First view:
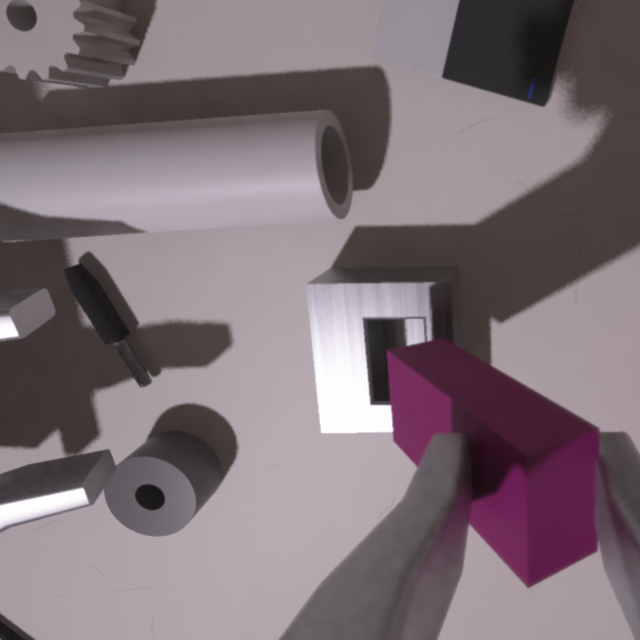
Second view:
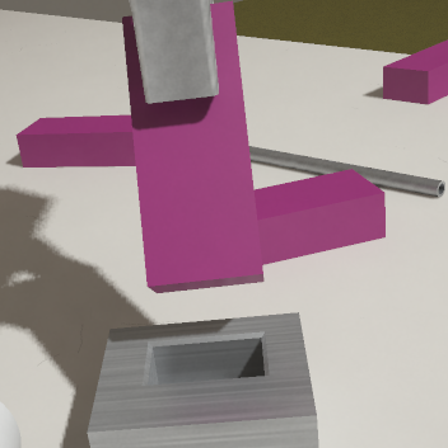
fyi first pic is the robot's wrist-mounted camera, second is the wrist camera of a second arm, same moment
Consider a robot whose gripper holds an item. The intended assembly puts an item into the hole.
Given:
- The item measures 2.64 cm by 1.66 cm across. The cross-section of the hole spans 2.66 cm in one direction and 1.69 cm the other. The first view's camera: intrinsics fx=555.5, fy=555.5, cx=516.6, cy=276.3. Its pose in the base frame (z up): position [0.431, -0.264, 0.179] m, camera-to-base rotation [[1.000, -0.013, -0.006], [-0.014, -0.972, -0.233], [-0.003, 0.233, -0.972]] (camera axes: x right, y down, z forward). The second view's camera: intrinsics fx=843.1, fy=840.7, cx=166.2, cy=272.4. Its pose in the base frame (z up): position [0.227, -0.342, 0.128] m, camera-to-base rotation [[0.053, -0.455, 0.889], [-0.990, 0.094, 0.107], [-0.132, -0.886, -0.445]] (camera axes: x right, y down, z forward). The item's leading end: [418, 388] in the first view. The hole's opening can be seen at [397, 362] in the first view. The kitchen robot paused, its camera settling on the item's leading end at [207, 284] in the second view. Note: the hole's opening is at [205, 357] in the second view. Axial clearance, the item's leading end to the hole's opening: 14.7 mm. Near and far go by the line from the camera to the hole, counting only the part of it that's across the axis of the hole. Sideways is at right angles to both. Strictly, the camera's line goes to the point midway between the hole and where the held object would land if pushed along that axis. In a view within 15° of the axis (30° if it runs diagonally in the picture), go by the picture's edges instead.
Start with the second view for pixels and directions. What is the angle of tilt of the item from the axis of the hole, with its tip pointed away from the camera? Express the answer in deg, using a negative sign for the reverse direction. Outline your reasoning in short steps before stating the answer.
If it were straight, the item would be seen about 62° from end-on
It's seen about 96° from end-on
Its back end leans 96 - 62 = 34° away from the camera, so its tip points towards the camera
Final answer: -34

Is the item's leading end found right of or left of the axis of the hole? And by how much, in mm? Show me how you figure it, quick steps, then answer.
Tip at [207, 284], hole at [205, 357]
Gap along the axis ≈ 14.7 mm
Pushed straight in, it lands at [214, 337]
Its miss has a component of 11.2 px right
Scale that way ≈ 4.21 px/mm
Offset = 11.2 / 4.21 = 2.7 mm
Final answer: right, 2.7 mm

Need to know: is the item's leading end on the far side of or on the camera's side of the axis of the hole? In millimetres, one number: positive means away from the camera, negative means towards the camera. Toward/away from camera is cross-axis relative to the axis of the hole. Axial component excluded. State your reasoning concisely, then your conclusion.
The second view: tip at [207, 284], hole at [205, 357]
The first view: tip at [418, 388], hole at [397, 362]
Let g be the gap along the axis, d the offset away from the second view's camera, and s the offset to the right in the second view
s ≈ 2.7 mm
In the second view it looks 17.0 mm out along the axis: 0.84 g + 0.54 d = 17.0
In the first view it looks 8.7 mm across the axis (right is positive): 0.82 d + 0.57 s = 8.7
Solving: g = 14.6 mm, d = 8.7 mm
Final answer: 8.7
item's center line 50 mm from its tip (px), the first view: [519, 470]
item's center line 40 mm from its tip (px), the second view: [190, 120]
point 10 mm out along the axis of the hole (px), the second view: [200, 321]
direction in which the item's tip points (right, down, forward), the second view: [0.10, 0.99, -0.13]
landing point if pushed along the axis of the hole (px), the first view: [427, 368]
